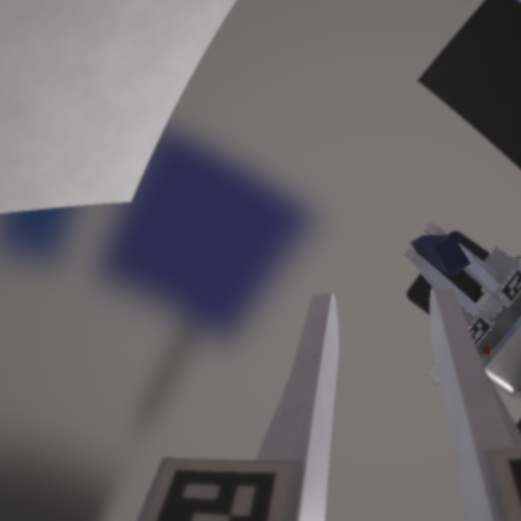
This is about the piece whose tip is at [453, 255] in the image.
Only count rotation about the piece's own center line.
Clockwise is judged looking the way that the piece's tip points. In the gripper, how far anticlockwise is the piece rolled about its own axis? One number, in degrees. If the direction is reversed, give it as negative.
+19
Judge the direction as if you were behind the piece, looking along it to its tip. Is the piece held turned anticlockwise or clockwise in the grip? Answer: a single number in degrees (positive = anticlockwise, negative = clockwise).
+19
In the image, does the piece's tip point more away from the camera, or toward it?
toward
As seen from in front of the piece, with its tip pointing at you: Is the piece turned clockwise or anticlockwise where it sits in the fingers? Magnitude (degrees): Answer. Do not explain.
clockwise, 19°
